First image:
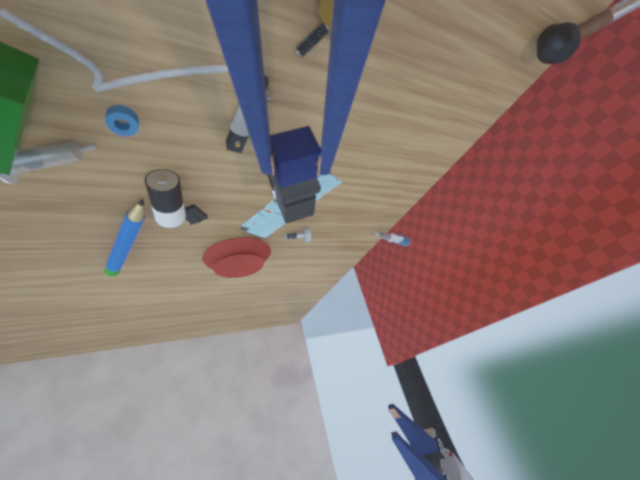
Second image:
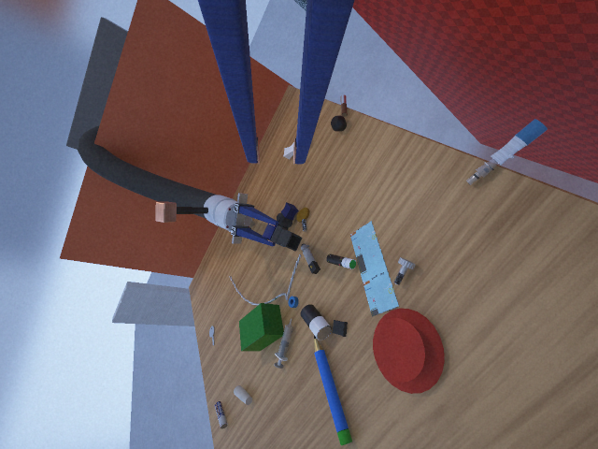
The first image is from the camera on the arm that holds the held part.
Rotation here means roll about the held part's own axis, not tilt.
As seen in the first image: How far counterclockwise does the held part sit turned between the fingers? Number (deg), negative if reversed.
20
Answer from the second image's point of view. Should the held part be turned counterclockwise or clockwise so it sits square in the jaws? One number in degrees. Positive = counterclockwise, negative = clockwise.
20
